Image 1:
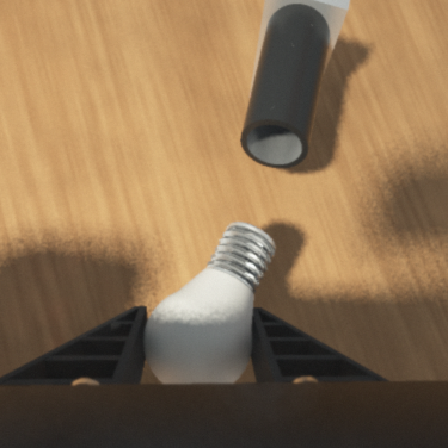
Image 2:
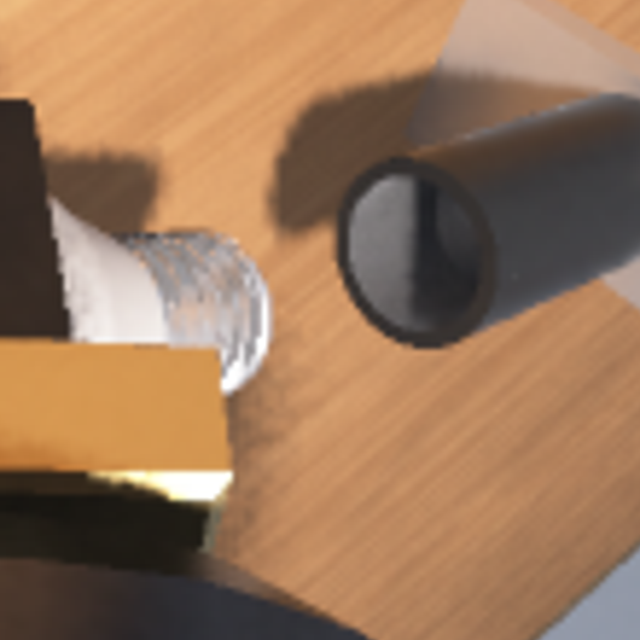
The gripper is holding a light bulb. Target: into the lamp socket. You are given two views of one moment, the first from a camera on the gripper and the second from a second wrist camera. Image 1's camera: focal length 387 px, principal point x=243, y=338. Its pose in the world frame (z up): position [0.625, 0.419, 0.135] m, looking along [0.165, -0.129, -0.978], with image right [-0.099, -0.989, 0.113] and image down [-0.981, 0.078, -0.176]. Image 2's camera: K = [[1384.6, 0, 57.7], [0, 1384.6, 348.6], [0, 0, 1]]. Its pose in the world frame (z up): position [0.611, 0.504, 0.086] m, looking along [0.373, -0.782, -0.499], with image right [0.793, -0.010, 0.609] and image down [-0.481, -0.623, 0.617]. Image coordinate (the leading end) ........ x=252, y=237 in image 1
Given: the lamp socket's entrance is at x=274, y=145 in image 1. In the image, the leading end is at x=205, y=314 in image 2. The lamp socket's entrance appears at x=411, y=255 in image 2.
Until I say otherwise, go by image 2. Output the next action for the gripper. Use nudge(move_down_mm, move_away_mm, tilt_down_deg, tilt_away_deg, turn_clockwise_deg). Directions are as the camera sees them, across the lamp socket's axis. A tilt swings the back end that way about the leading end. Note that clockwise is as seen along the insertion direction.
nudge(1.8, -0.6, 8, 11, 0)
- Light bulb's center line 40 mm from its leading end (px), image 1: x=192, y=353
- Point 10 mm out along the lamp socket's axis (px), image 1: x=268, y=173
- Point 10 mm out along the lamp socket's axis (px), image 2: x=355, y=276
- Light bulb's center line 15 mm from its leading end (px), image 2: x=105, y=326
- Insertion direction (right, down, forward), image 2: [0.76, -0.27, 0.59]
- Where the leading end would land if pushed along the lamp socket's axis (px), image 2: x=401, y=241
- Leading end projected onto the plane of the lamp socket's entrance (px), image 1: x=271, y=149
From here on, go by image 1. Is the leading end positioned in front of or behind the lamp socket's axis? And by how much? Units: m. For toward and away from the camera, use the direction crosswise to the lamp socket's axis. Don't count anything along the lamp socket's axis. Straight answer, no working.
Behind, 0.0018 m
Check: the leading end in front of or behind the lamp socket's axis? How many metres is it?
Behind, 0.0018 m
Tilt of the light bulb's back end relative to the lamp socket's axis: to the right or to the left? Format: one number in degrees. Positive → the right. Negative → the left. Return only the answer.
-14
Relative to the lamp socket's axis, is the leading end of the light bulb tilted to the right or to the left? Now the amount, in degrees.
Right, 14°
